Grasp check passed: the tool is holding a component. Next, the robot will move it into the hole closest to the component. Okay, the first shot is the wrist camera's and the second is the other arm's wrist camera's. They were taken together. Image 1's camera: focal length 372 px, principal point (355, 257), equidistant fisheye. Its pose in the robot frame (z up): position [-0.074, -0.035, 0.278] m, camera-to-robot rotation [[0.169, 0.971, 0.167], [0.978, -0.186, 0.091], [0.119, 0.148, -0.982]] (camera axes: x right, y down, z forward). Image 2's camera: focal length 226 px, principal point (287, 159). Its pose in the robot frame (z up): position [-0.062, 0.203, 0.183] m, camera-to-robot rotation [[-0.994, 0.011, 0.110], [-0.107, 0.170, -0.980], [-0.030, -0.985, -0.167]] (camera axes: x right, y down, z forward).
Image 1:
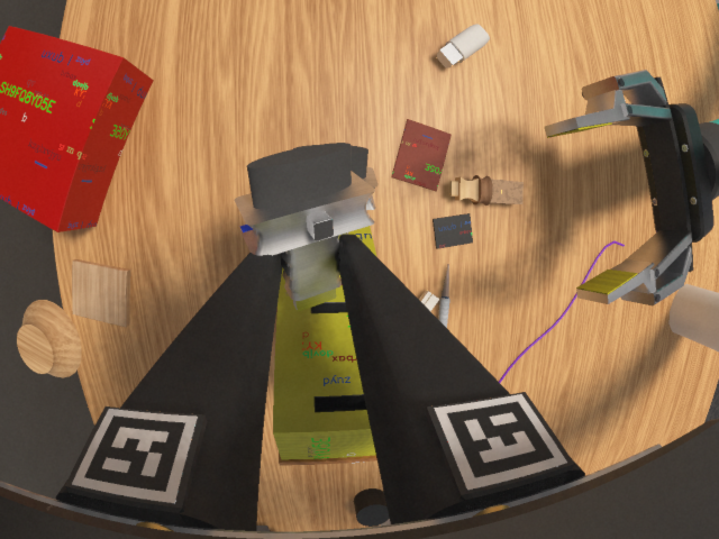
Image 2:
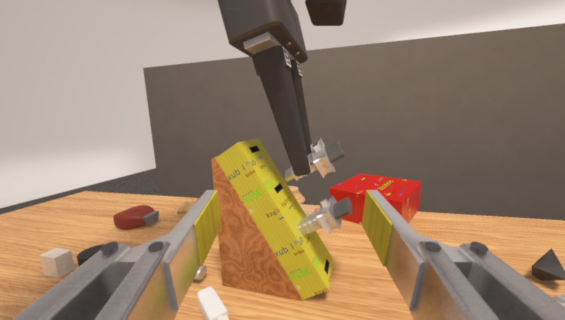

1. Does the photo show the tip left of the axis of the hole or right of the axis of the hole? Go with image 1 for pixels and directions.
left

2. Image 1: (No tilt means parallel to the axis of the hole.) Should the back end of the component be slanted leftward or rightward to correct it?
It should be slanted rightward.

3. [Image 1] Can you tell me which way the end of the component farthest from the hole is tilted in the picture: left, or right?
Left

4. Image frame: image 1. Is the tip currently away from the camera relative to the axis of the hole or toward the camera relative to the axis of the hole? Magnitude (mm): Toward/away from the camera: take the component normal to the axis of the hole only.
toward, 7.3 mm

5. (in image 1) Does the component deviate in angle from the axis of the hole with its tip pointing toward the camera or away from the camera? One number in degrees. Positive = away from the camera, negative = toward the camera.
-3

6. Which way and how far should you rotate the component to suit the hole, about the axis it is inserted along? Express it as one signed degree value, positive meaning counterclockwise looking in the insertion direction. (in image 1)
-22°

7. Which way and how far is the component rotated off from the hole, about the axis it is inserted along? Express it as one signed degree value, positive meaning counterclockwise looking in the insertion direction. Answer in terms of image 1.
+22°

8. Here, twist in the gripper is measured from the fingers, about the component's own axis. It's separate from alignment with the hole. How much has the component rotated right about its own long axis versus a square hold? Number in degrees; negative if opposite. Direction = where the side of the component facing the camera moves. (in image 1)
22
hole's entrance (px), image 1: (333, 307)
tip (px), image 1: (315, 302)
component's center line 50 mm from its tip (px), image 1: (304, 199)
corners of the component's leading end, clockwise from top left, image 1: (295, 306), (331, 293), (335, 298), (298, 311)
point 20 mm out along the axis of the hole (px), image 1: (334, 276)
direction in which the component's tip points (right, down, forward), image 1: [0.01, 0.80, 0.61]
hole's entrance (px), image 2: (278, 188)
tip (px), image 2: (285, 176)
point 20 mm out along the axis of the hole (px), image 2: (293, 179)
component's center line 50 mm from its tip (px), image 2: (325, 155)
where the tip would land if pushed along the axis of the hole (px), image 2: (277, 180)
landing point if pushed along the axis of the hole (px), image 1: (315, 319)

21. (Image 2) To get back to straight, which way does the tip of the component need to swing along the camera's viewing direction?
Away from the camera
